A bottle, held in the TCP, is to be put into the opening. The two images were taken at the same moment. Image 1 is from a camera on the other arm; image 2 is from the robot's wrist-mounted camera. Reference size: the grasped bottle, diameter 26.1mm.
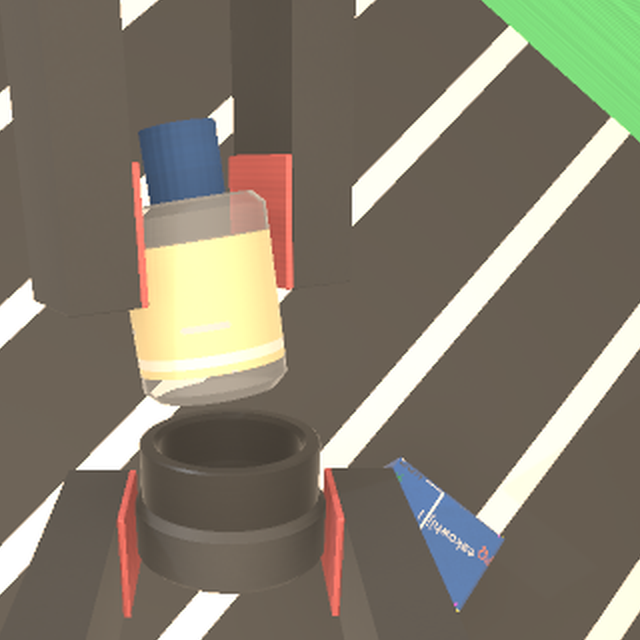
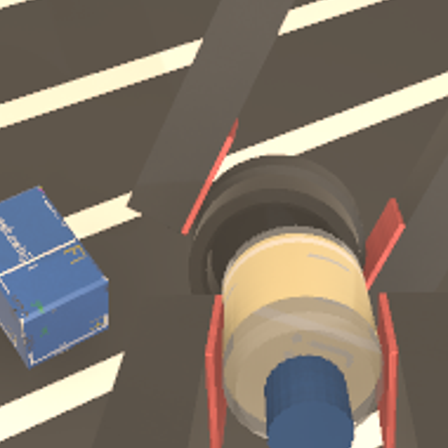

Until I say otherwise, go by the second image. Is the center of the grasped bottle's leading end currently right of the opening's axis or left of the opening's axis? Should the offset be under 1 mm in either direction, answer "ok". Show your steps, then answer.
Leading end at (292, 283), opening at (275, 273)
Gap along the axis ≈ 10.5 mm
Pushed straight in, it lands at (292, 265)
Its miss has a component of 17.3 px right
Scale that way ≈ 5.1 px/mm
Offset = 17.3 / 5.1 = 3.4 mm
=> Right

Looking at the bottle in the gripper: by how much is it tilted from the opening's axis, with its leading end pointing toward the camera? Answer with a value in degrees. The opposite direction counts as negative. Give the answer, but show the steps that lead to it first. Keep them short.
If it were straight, the bottle would be seen about 20° from end-on
It's seen about 30° from end-on
Its tail end leans 30 - 20 = 10° away from the camera, so its leading end points toward the camera
=> +10

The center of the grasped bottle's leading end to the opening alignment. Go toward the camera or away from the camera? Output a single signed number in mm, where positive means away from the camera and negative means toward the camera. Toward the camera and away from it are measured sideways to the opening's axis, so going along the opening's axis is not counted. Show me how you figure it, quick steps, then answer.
The second image: leading end at (292, 283), opening at (275, 273)
The first image: leading end at (216, 390), opening at (229, 438)
Let g be the gap along the axis, d the offset away from the second image's camera, and s the offset to the right in the second image
s ≈ 3.4 mm
In the second image it looks 1.7 mm out along the axis: 0.34 g + 0.94 d - 0.02 s = 1.7
In the first image it looks 8.6 mm out along the axis: 0.93 g + 0.33 d - 0.15 s = 8.6
Solving: g = 10.5 mm, d = -1.9 mm
=> +1.9

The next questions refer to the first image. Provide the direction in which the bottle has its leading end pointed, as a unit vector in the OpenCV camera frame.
[0.15, 0.95, 0.28]

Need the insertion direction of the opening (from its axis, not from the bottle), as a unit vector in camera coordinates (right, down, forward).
[0.02, 0.91, 0.40]

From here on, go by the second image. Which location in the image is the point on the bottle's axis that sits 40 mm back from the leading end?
(308, 415)

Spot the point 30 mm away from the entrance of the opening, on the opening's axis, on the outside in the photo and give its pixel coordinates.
(271, 333)

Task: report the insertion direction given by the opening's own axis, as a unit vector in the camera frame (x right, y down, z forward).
[0.03, -0.38, 0.92]

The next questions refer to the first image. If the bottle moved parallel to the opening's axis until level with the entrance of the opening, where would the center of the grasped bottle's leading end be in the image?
(217, 444)

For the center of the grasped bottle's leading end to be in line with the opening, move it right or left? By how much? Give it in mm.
Right, 2.3 mm

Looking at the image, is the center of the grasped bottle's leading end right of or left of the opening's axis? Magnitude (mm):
Left, 2.3 mm

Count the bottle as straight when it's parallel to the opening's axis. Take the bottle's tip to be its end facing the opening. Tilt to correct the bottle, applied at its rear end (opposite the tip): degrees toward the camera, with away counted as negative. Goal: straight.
7°

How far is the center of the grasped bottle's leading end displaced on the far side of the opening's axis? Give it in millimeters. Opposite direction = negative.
-3.1

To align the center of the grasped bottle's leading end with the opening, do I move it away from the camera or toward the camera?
Away
